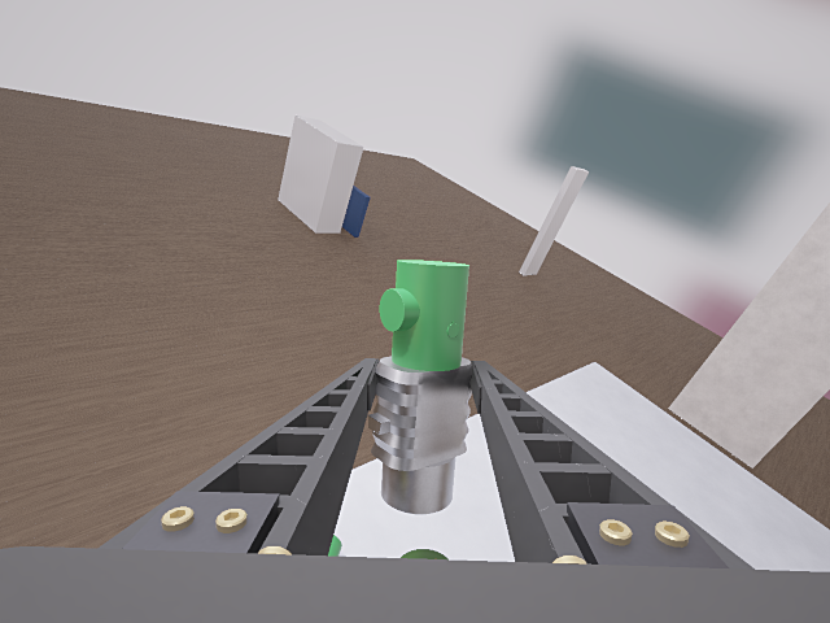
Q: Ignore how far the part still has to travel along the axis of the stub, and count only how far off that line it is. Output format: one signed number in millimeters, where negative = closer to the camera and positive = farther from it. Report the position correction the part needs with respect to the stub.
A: -3.7
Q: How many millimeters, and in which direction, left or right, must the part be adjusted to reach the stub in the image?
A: 3.5 mm, right
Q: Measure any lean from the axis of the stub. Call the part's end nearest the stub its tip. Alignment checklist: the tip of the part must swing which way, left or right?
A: right
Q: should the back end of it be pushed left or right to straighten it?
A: left
